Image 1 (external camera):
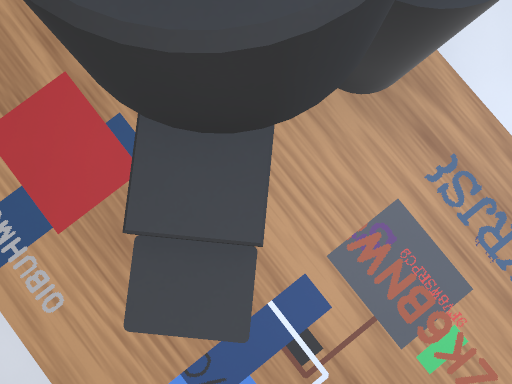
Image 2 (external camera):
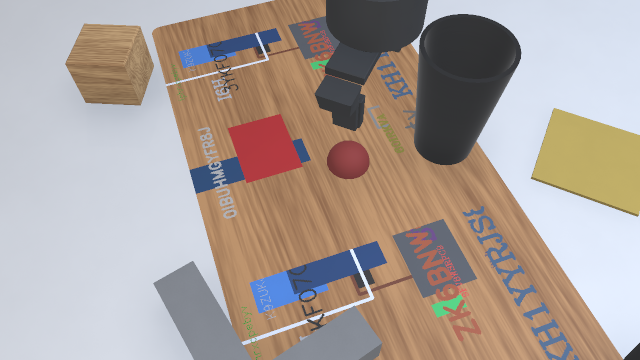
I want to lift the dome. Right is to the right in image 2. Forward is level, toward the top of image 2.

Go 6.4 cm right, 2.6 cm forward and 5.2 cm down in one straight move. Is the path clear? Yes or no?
No
